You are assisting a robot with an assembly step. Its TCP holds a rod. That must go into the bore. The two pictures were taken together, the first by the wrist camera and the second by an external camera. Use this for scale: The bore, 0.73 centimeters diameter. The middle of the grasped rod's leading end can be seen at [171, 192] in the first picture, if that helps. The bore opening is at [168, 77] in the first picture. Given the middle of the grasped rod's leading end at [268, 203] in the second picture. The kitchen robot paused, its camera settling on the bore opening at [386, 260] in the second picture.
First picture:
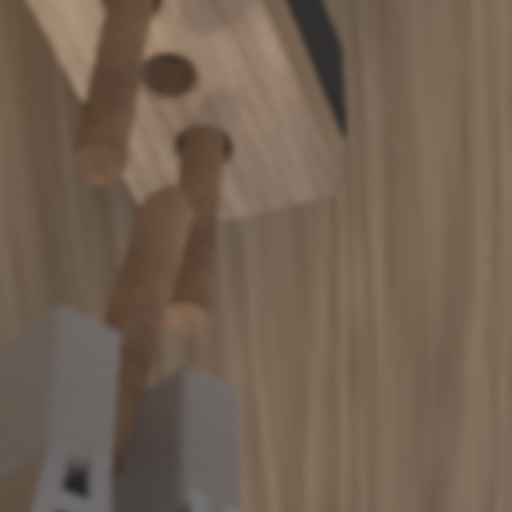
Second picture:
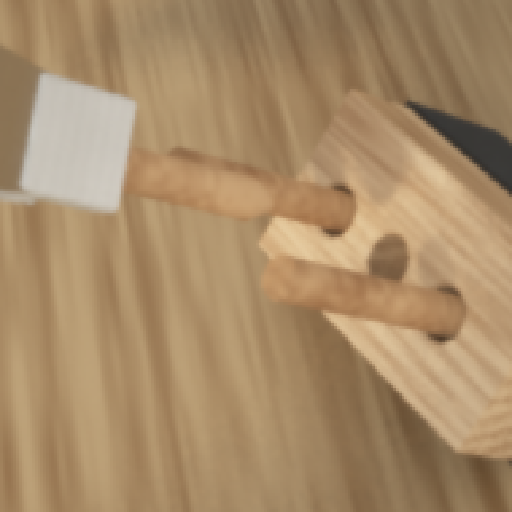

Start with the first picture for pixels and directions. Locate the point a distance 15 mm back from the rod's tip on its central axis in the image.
[146, 280]

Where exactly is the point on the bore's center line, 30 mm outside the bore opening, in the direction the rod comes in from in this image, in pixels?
[145, 242]

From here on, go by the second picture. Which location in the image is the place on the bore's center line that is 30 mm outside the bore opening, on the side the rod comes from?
[230, 221]

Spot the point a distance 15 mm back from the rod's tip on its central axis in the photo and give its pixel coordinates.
[173, 180]

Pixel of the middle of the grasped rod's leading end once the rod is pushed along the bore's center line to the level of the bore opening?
[391, 235]

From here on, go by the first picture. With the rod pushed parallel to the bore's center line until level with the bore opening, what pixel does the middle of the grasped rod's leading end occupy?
[187, 63]

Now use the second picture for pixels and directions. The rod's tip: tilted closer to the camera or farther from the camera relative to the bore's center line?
Closer

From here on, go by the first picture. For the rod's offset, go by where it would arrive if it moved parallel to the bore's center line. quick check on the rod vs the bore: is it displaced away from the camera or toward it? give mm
toward the camera, 2.6 mm

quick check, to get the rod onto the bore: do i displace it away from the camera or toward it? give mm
away from the camera, 2.6 mm
